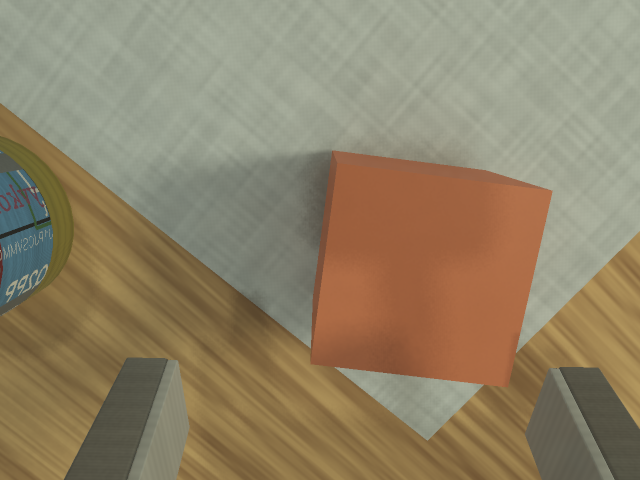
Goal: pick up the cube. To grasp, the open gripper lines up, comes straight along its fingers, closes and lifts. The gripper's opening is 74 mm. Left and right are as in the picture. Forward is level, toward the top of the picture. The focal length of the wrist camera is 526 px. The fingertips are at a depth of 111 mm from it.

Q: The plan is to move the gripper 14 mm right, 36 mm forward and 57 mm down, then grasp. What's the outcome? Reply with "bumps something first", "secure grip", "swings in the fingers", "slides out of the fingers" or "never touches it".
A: secure grip

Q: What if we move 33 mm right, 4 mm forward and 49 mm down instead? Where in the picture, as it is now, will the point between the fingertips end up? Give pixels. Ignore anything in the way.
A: [457, 300]

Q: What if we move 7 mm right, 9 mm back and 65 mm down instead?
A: [366, 322]

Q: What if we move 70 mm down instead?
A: [344, 292]

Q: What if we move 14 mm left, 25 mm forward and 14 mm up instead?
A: [290, 310]

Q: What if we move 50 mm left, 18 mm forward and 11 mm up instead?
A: [93, 338]

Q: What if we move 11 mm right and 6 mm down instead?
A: [405, 384]

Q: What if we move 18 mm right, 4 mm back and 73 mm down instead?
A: [396, 300]
